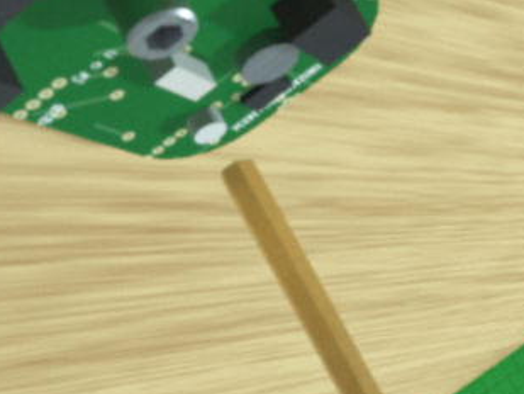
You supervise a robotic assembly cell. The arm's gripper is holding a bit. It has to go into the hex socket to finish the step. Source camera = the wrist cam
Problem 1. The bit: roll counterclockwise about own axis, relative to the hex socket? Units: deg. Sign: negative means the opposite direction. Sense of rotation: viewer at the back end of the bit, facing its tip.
-5
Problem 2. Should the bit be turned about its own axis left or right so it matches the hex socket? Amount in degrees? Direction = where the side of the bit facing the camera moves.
5 deg left
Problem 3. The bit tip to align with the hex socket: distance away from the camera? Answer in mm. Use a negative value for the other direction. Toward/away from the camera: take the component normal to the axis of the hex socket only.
-0.5
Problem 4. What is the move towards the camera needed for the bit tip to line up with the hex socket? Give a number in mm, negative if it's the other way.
0.5
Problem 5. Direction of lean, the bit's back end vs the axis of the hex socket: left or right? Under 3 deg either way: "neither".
neither
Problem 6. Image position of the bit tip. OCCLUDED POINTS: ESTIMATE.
[236, 168]
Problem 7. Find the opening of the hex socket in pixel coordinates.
[164, 37]
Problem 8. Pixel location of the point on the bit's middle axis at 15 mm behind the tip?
[307, 297]
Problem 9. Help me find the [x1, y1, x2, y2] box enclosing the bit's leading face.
[220, 157, 251, 178]
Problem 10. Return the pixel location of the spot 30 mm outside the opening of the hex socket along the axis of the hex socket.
[301, 291]
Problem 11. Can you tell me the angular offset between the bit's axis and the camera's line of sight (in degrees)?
66
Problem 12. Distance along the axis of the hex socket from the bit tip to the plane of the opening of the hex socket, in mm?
15.5 mm
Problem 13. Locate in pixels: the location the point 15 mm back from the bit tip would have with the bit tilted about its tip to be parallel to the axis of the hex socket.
[306, 296]
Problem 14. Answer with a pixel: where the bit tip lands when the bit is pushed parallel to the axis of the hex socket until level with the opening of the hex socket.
[166, 39]
